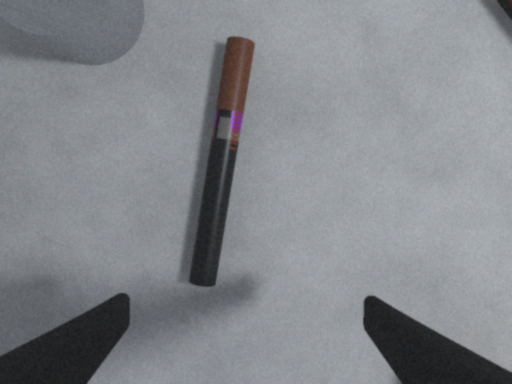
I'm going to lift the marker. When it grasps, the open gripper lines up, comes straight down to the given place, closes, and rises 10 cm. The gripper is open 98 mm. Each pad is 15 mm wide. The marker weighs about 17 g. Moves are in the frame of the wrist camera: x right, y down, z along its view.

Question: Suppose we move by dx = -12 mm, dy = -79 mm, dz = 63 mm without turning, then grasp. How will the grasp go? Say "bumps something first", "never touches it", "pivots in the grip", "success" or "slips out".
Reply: success

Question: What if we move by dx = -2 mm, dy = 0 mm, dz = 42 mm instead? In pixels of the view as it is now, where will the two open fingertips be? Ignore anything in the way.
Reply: [150, 286] and [337, 288]

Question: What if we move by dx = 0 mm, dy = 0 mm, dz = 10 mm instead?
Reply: [136, 303] and [357, 305]

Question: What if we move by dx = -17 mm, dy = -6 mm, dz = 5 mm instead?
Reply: [94, 294] and [321, 296]

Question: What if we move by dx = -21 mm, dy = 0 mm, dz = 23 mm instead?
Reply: [101, 296] and [307, 298]

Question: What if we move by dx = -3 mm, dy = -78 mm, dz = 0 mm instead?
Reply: [123, 123] and [357, 127]

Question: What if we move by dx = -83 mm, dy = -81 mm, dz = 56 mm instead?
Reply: [13, 135] and [189, 138]
